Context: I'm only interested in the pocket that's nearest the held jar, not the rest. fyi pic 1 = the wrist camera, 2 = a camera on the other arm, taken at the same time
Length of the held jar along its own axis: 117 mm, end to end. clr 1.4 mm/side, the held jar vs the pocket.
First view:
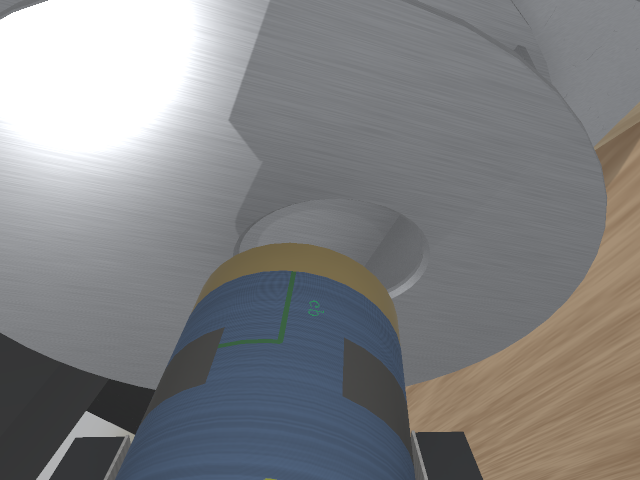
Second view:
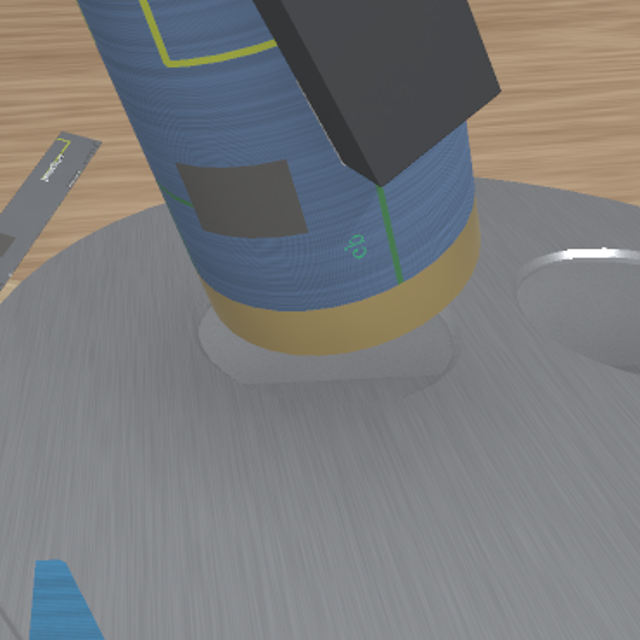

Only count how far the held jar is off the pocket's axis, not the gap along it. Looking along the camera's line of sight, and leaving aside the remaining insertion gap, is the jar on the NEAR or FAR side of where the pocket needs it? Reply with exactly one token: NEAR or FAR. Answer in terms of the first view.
NEAR
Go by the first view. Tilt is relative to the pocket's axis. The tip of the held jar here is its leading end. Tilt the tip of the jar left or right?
Left
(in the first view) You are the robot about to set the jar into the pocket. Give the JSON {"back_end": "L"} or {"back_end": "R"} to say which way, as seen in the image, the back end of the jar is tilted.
{"back_end": "L"}
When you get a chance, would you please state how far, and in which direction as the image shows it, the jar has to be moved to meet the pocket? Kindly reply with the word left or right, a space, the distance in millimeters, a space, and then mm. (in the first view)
right 11.9 mm
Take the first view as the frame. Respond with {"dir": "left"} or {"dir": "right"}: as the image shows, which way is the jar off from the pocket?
{"dir": "left"}
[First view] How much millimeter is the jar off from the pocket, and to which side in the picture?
11.9 mm to the left
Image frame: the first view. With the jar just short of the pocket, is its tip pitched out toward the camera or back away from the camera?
Back away from the camera
